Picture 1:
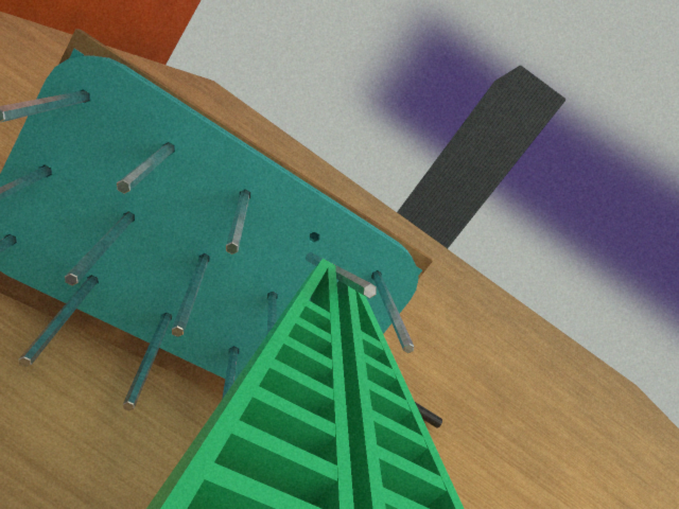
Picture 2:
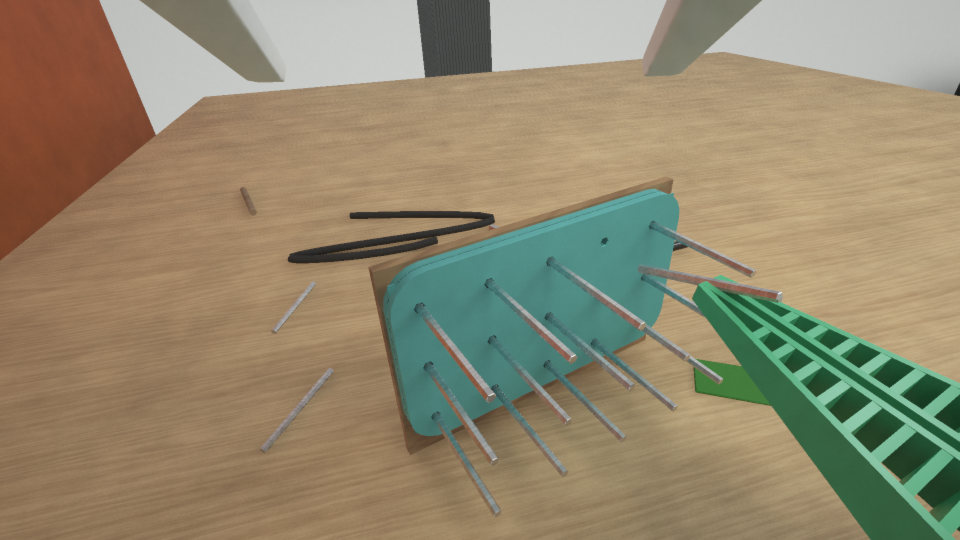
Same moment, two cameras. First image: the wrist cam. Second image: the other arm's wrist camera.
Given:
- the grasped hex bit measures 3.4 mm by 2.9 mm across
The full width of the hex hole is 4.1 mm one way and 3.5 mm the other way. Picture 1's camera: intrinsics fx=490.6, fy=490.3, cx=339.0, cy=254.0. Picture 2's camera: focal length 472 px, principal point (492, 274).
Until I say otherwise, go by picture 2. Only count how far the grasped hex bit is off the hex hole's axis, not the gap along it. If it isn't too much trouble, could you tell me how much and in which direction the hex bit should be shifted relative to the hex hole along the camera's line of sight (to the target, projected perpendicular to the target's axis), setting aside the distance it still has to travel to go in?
3.0 mm away from the camera
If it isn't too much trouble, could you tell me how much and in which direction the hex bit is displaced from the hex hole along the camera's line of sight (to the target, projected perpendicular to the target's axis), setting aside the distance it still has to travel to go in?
3.0 mm toward the camera
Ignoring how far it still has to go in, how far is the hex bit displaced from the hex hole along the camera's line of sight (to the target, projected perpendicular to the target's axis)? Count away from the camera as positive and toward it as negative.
-3.0 mm
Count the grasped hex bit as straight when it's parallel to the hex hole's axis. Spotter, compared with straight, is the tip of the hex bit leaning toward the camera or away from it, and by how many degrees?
Away from the camera, 11°
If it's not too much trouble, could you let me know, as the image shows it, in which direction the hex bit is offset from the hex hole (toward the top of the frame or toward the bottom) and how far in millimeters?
Toward the bottom of the frame, 1.9 mm
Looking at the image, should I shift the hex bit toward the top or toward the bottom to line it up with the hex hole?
Shift it toward the top of the image.
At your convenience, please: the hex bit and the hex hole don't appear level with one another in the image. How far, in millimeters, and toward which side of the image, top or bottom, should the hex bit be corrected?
Toward the top, 1.9 mm
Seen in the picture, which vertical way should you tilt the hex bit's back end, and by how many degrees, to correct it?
Down, 14°
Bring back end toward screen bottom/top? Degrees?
Toward screen bottom, 14°
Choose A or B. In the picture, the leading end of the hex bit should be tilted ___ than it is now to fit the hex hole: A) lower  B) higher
B
